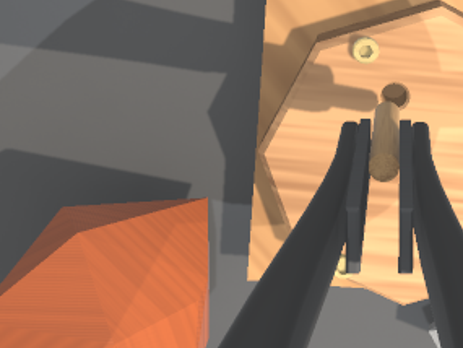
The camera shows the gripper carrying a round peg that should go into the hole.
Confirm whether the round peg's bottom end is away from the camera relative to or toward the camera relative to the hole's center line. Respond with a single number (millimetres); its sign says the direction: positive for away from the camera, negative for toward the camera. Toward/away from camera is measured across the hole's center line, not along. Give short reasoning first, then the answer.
Tip at (387, 113), hole at (393, 96)
Gap along the axis ≈ 6.4 mm
Pushed straight in, it lands at (386, 104)
Its miss has a component of 6.5 px away from the camera
Scale that way ≈ 3.75 px/mm
Offset = 6.5 / 3.75 = 1.7 mm
Answer: 1.7
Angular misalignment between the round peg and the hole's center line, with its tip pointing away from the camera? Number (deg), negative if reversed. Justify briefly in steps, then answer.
Tip at (387, 113)
30 mm back along its center line: (384, 165)
If it were straight, that would be at (390, 168)
The difference has a component of 3.7 px toward the camera
At about 4.58 px/mm, that's 3.7 / 4.58 = 0.8 mm
Its rear end leans asin(0.8 / 30) = 2° that way, so its tip points away from the camera
Answer: 2
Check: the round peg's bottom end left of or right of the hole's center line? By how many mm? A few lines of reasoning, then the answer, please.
Tip at (387, 113), hole at (393, 96)
Gap along the axis ≈ 6.4 mm
Pushed straight in, it lands at (386, 104)
Its miss has a component of 7.5 px left
Scale that way ≈ 3.97 px/mm
Offset = 7.5 / 3.97 = 1.9 mm
Answer: left, 1.9 mm
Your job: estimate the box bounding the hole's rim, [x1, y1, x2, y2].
[380, 84, 407, 109]
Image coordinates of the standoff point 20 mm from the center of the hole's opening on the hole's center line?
(396, 127)
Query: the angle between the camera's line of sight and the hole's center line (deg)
20°
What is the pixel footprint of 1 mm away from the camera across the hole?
3.8
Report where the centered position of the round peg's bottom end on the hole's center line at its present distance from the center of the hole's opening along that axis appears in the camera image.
(394, 106)
